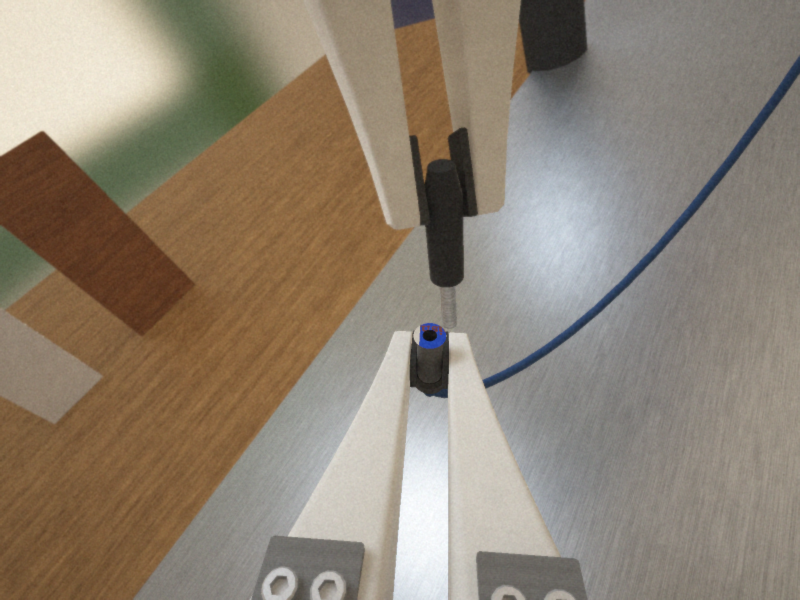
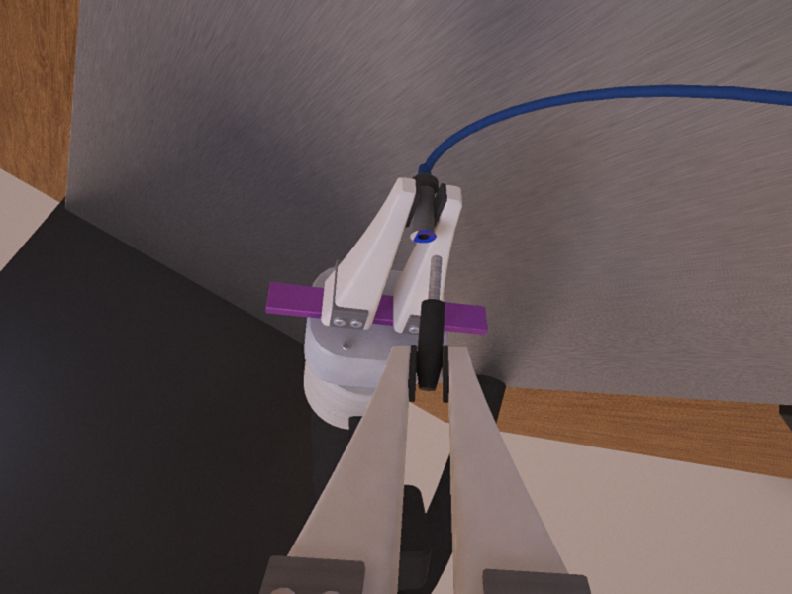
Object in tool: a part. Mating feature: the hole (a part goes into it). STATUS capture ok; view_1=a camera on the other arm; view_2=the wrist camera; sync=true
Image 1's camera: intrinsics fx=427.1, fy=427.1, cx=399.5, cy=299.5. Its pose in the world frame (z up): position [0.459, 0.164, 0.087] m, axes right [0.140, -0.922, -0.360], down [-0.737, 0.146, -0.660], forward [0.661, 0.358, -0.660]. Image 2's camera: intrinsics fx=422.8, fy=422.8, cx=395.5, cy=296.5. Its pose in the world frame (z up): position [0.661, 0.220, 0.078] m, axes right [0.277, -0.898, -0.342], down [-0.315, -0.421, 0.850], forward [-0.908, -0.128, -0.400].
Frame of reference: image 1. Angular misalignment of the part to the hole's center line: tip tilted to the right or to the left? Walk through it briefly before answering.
Tip at (449, 324)
30 mm back along its center line: (444, 235)
If it were straight, that would be at (454, 237)
The difference has a component of 9.7 px to the left
At about 4.54 px/mm, that's 9.7 / 4.54 = 2.1 mm
Its rear end leans asin(2.1 / 30) = 4° that way, so its tip points to the right
Final answer: right

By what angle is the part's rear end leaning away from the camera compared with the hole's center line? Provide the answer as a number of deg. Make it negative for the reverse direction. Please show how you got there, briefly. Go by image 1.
Tip at (449, 324)
30 mm back along its center line: (444, 235)
If it were straight, that would be at (454, 237)
The difference has a component of 1.7 px further from the camera
At about 2.82 px/mm, that's 1.7 / 2.82 = 0.6 mm
Its rear end leans asin(0.6 / 30) = 1° that way, so its tip points nearer to the camera
Final answer: 1
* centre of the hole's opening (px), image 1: (429, 335)
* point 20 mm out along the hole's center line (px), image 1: (430, 285)
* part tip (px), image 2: (436, 256)
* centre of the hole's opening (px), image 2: (423, 236)
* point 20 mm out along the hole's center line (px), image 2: (422, 288)
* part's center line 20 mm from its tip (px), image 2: (432, 309)
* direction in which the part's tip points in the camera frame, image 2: [0.10, -0.92, 0.39]
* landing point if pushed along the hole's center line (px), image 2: (436, 240)
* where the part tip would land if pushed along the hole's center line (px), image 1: (448, 339)
